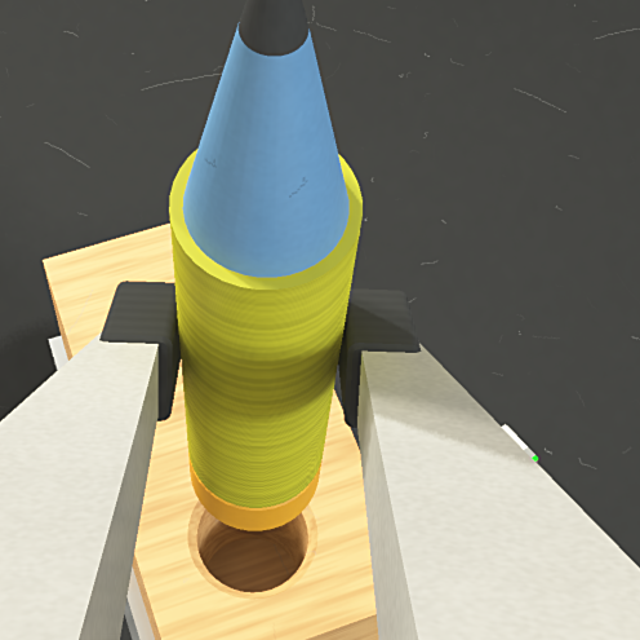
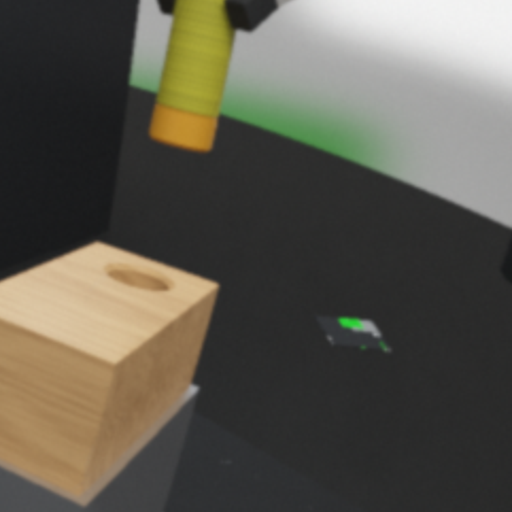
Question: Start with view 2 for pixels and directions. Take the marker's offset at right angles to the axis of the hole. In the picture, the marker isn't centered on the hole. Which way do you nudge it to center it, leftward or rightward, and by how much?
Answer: Leftward, 2.9 mm

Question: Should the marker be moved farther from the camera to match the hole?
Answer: No
